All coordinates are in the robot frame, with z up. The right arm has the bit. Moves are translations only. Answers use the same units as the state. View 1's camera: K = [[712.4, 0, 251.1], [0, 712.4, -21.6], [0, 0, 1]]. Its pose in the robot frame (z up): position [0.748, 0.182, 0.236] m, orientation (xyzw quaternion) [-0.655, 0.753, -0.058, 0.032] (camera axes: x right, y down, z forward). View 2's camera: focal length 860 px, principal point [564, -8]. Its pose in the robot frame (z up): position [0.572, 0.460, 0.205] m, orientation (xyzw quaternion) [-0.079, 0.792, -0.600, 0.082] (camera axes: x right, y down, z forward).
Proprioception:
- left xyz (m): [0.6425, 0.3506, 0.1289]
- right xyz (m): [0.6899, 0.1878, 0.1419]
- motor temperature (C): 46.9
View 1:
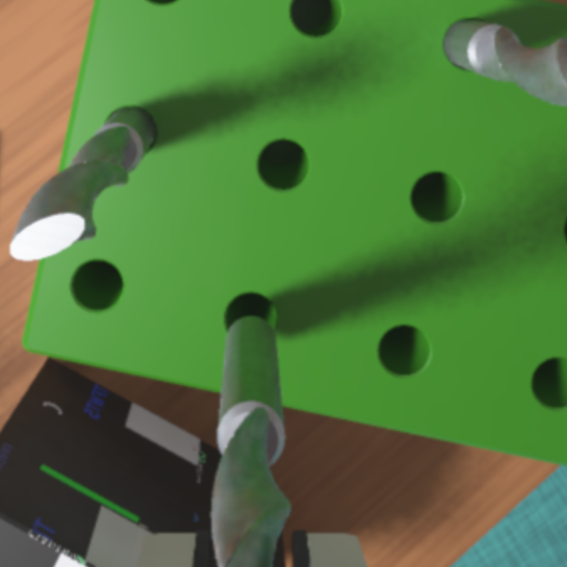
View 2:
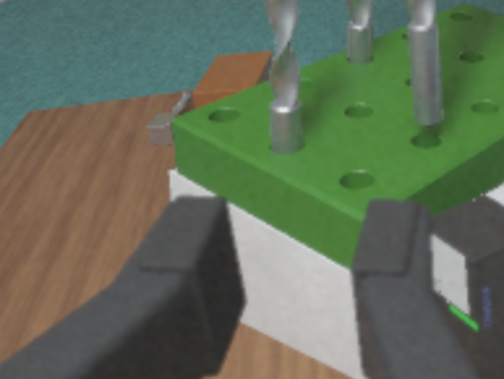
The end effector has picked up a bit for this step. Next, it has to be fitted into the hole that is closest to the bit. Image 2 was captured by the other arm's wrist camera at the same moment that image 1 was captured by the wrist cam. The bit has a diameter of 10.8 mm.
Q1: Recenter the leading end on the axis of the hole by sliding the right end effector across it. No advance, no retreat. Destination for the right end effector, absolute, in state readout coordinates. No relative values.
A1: [0.6907, 0.1877, 0.1420]
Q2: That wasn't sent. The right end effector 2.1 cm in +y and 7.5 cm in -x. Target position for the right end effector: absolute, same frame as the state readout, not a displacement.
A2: [0.6149, 0.2088, 0.1419]
